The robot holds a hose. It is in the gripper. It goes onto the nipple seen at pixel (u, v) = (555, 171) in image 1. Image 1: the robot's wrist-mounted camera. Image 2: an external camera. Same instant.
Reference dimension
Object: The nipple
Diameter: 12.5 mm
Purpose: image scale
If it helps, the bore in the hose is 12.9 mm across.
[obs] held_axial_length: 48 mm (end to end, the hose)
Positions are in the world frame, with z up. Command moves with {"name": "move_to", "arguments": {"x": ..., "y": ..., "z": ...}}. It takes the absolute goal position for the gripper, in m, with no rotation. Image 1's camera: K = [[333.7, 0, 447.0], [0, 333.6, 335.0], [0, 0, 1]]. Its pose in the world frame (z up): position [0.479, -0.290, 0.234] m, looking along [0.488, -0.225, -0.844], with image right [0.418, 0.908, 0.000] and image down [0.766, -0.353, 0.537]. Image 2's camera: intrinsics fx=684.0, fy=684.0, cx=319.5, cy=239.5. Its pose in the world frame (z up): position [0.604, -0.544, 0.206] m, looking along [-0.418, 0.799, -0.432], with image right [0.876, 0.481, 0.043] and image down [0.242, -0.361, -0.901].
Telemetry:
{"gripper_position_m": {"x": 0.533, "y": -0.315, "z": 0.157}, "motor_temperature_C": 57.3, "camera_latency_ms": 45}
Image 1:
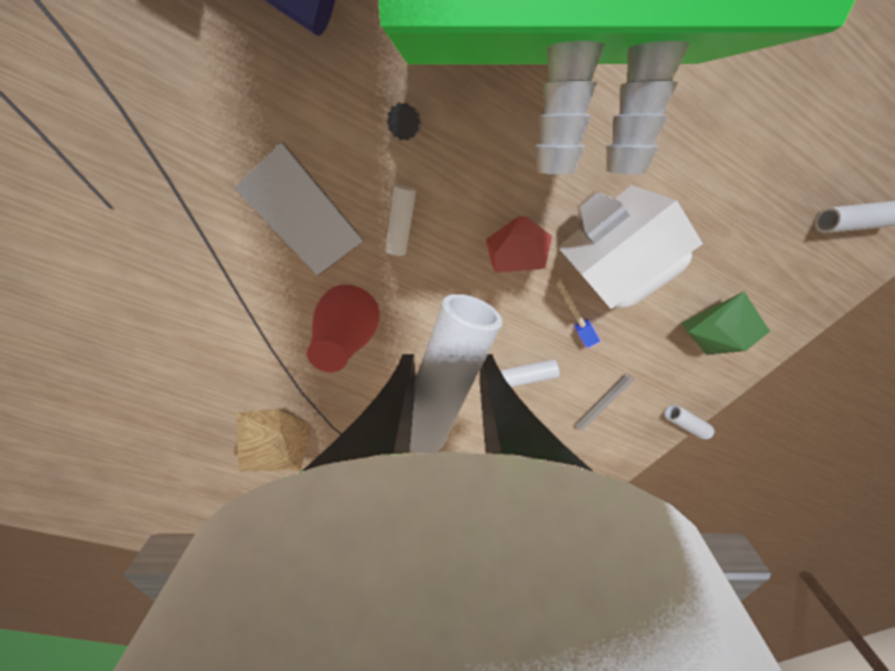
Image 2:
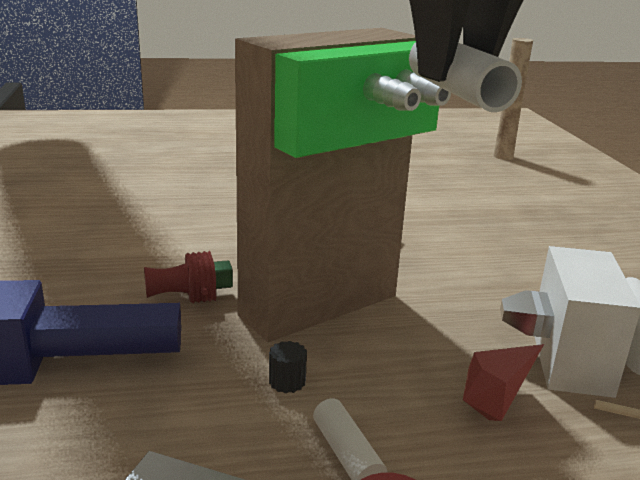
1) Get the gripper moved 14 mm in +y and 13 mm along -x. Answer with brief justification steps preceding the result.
Now at {"x": 0.533, "y": -0.315, "z": 0.157}
Move by {"x": -0.013, "y": 0.014, "z": 0.000}
x: 0.533 - 0.013 = 0.520
y: -0.315 + 0.014 = -0.301
z: 0.157 + 0.000 = 0.157
Answer: {"name": "move_to", "arguments": {"x": 0.520, "y": -0.301, "z": 0.157}}
